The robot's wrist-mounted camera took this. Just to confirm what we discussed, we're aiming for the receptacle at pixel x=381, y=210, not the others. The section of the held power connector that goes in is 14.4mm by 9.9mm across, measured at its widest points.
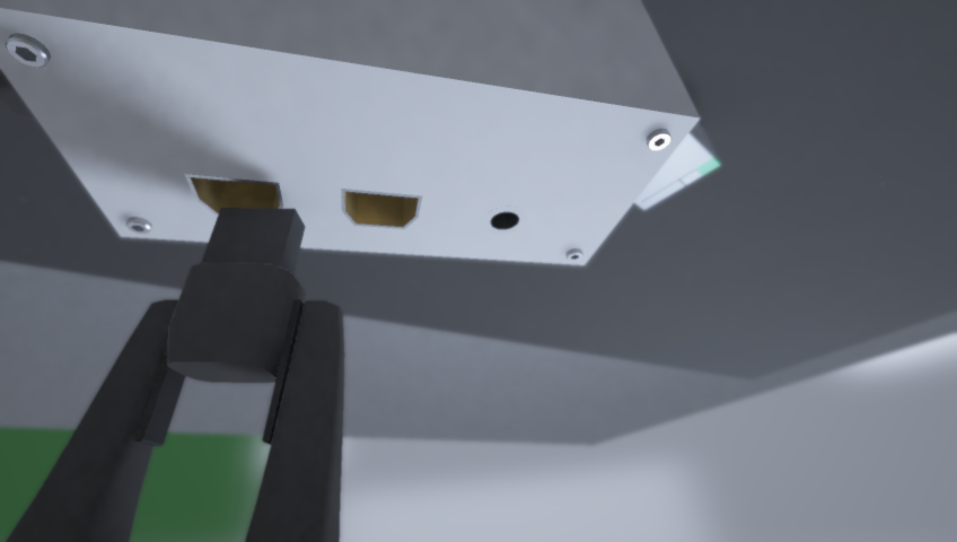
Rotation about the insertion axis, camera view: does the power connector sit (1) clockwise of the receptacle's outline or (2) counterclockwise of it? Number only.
2
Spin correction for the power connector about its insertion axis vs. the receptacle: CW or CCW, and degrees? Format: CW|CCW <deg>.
CW 13.1
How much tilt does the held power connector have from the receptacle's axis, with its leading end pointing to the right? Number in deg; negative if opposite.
4.0
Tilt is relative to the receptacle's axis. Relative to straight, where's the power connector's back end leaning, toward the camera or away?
It's leaning away from the camera.
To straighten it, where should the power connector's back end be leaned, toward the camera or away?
It should be leaned toward the camera.
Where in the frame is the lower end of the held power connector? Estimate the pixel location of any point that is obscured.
(268, 222)
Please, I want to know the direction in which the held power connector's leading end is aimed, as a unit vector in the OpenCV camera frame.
[0.01, -0.87, 0.49]
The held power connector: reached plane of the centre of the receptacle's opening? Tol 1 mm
No
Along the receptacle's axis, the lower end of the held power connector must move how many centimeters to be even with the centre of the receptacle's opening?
0.41 cm
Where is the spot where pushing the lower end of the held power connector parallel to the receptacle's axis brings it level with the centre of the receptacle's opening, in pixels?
(271, 206)
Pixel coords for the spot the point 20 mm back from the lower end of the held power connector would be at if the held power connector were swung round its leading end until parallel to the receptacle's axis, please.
(250, 310)
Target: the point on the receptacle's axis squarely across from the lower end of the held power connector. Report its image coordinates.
(380, 225)
